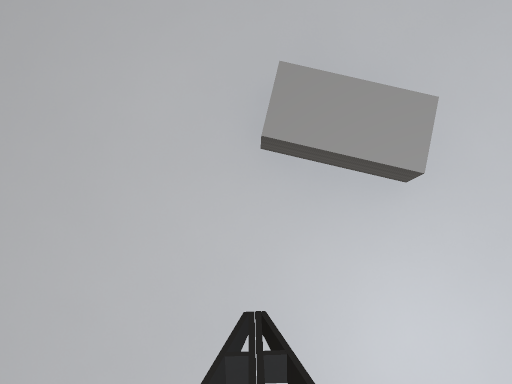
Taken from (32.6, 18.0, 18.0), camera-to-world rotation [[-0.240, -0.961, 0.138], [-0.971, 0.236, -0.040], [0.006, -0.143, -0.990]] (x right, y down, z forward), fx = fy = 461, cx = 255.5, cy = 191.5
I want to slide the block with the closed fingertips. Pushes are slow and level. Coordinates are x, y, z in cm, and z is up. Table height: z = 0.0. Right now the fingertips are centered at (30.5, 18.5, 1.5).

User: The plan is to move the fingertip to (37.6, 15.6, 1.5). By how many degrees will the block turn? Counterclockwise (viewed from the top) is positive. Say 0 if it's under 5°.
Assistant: -24

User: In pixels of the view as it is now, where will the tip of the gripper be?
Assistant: (284, 109)

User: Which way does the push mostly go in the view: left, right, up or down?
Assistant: up

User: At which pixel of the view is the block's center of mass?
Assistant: (345, 124)

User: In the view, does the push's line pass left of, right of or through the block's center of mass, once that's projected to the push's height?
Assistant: Left of it
